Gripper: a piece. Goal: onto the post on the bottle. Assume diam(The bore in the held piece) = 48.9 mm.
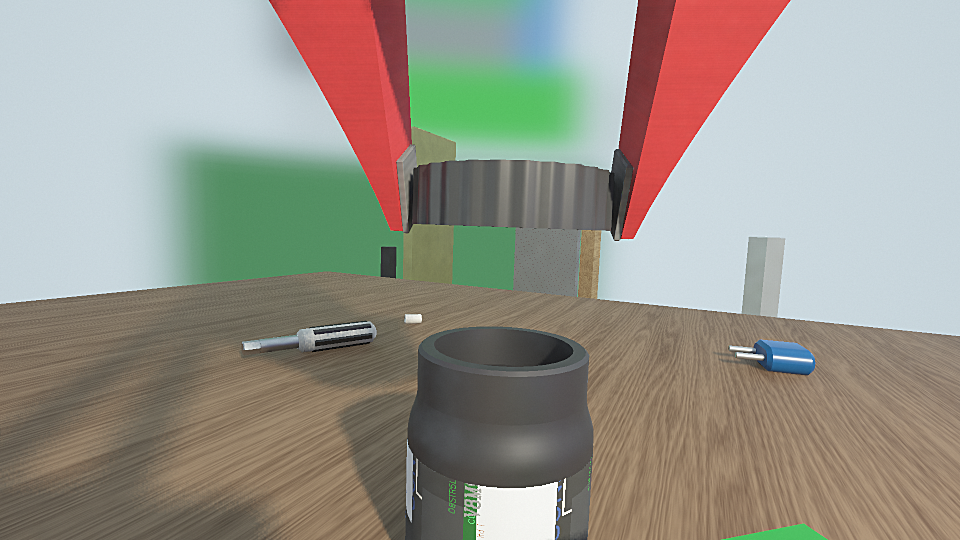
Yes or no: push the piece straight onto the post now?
No. Shift the piece 0.6 mm left. Then slide it straight on.
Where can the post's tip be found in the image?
(503, 344)
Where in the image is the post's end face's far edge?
(504, 326)
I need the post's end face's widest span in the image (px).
164 px
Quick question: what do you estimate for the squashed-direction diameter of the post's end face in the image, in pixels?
44 px
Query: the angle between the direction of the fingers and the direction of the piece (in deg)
25°
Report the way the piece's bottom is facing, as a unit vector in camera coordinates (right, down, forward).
[-0.04, 0.99, 0.10]
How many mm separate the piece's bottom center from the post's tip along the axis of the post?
33.0 mm
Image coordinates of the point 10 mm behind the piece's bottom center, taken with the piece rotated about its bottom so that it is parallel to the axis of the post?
(511, 190)
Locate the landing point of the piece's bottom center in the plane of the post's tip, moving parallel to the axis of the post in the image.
(505, 344)
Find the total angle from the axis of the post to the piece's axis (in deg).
0°
